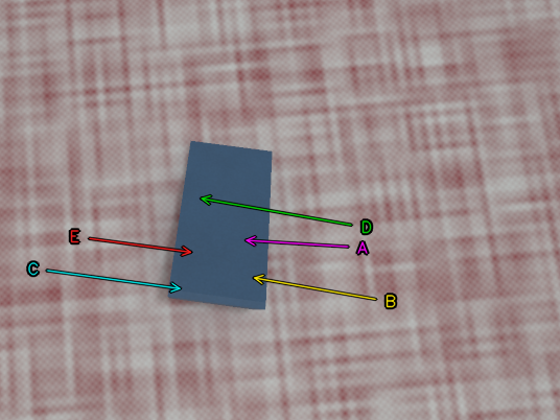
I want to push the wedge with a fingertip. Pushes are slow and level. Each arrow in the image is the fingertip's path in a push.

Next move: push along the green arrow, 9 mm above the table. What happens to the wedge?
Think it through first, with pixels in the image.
The push goes from (351, 224) to (201, 198).
In the image, it goes mostly left.
The center of mass is at (220, 242).
The push's line passes above the center of mass.
Pushing left, above the center of mass, turns it counterclockwise.
Answer: It slides, and turns counterclockwise by about 55° (seen from above).
